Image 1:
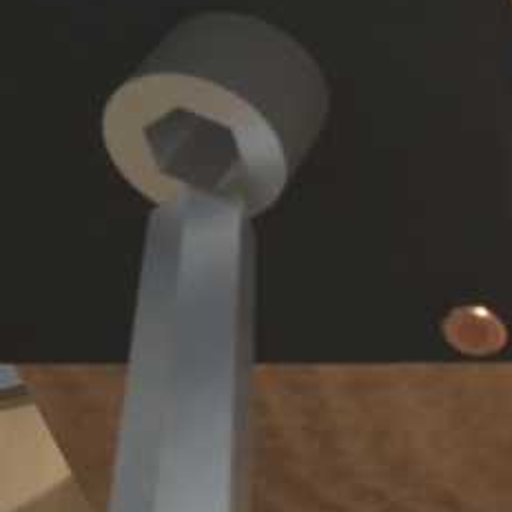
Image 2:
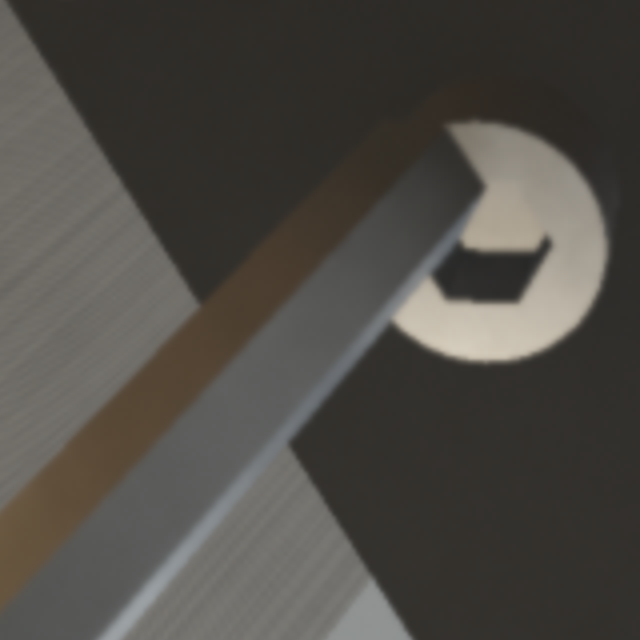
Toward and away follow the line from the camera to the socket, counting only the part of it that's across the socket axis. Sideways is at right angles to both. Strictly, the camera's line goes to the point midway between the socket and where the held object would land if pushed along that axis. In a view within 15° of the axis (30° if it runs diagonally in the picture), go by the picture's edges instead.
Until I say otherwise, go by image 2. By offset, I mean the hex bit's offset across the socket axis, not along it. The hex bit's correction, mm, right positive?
4 mm
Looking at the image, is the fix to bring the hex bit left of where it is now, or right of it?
The fix is to bring it right.
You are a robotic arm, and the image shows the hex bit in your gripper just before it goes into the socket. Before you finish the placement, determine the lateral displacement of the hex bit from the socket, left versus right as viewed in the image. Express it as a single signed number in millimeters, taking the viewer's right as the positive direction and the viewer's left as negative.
-4 mm
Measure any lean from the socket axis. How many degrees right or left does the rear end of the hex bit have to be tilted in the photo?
11° right.
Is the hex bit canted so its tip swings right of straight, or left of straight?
Right
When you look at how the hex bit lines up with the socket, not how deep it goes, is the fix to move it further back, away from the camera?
Yes
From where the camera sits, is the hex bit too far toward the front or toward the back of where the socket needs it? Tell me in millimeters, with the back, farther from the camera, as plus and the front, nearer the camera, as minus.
-3 mm
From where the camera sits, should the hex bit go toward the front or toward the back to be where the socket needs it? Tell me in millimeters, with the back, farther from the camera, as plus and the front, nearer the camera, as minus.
+3 mm
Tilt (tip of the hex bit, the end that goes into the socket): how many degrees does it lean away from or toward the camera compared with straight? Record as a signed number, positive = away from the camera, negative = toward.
-18°
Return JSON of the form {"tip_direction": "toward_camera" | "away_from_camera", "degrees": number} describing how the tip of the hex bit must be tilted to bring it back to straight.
{"tip_direction": "away_from_camera", "degrees": 18}
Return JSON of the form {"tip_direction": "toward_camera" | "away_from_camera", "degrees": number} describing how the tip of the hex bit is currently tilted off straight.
{"tip_direction": "toward_camera", "degrees": 18}
